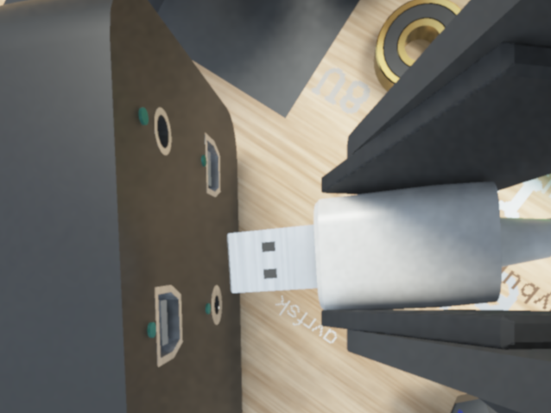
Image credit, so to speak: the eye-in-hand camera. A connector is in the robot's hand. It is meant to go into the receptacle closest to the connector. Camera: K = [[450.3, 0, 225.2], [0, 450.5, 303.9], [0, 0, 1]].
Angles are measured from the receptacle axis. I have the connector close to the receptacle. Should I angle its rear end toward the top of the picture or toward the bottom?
Bottom
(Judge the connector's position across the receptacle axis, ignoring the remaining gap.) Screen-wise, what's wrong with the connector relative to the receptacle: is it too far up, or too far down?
It's too far up on the screen.
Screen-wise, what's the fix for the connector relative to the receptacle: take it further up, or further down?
Take it further down on the screen.
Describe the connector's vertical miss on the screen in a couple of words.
Too far up
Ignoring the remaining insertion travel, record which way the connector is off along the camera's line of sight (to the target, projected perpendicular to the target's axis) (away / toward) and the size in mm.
Away, 2 mm
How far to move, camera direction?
2 mm toward the camera.
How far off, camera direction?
2 mm too far from the camera.
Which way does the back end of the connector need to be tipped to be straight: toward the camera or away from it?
The back end needs to be tipped away from the camera.
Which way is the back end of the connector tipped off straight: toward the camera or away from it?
The back end is tipped toward the camera.
